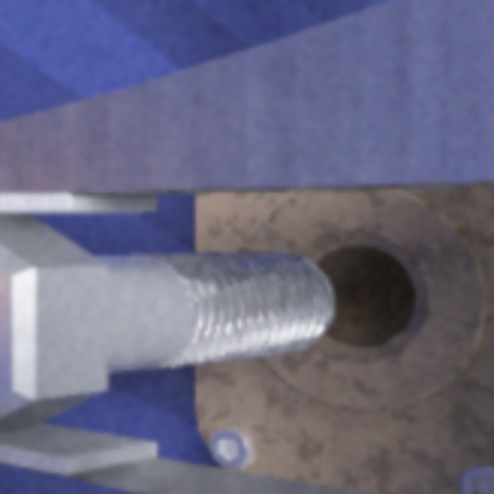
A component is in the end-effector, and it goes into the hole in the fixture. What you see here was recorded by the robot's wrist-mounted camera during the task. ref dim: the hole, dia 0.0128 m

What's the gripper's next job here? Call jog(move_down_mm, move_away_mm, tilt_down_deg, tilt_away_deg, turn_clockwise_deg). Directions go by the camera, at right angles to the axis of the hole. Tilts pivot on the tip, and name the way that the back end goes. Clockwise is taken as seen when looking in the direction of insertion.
jog(0.0, 0.0, 0, 0, 0)
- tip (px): (282, 301)
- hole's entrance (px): (350, 296)
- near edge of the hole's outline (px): (408, 292)
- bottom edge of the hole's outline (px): (357, 348)
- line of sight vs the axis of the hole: 23.9°

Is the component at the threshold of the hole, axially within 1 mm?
no
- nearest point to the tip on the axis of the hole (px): (282, 301)
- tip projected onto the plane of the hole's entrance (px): (350, 296)
